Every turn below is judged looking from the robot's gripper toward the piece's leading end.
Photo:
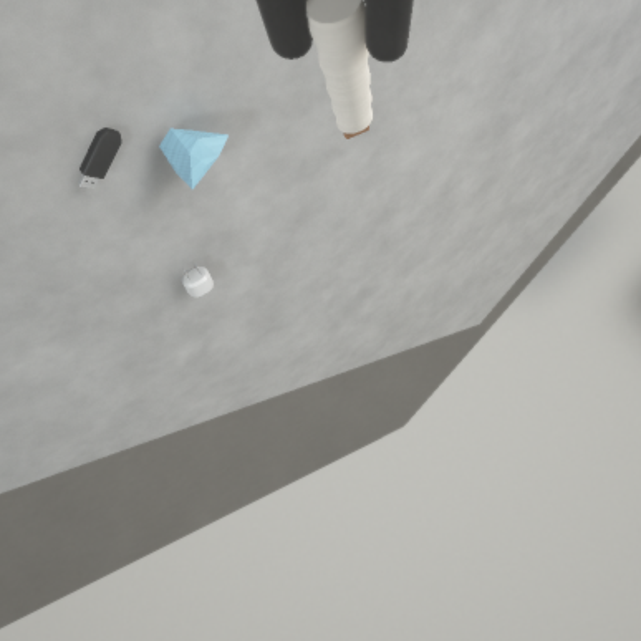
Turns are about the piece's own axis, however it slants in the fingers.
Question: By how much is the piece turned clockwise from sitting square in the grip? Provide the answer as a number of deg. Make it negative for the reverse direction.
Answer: -24
